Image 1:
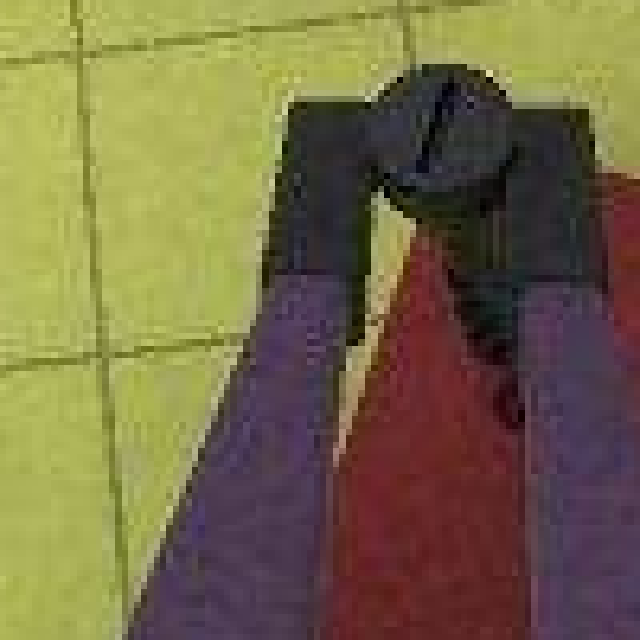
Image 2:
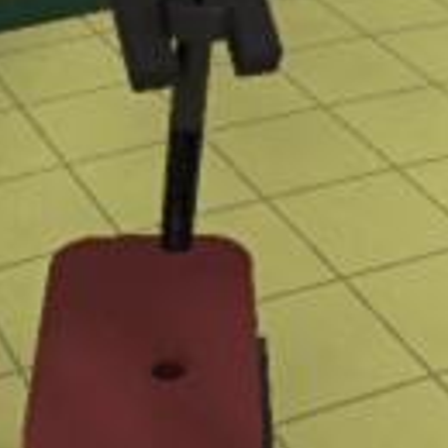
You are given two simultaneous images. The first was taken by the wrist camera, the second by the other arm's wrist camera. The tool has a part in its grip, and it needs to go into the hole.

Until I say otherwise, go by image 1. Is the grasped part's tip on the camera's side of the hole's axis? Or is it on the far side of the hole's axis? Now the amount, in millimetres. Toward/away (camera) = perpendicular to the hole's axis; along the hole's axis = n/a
camera's side, 3.2 mm
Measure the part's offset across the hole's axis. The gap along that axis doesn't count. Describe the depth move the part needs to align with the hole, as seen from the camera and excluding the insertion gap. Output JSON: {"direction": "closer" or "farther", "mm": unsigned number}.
{"direction": "farther", "mm": 3.2}
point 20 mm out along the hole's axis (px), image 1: [529, 323]
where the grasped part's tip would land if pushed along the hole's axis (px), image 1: [496, 425]
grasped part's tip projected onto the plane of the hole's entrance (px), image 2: [178, 351]
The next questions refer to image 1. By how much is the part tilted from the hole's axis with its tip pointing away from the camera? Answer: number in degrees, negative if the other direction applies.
3
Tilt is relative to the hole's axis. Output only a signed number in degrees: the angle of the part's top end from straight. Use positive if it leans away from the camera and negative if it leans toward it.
-3
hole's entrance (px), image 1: [524, 398]
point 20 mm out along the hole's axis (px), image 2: [164, 273]
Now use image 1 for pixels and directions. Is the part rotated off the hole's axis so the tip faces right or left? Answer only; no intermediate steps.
right
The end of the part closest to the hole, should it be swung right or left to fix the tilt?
It should be swung left.
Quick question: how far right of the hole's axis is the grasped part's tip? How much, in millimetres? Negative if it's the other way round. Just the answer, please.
-2.7
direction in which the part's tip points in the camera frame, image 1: [0.09, 0.52, 0.85]
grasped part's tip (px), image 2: [175, 247]
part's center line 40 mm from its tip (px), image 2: [195, 29]
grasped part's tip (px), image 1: [499, 340]
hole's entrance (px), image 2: [167, 364]
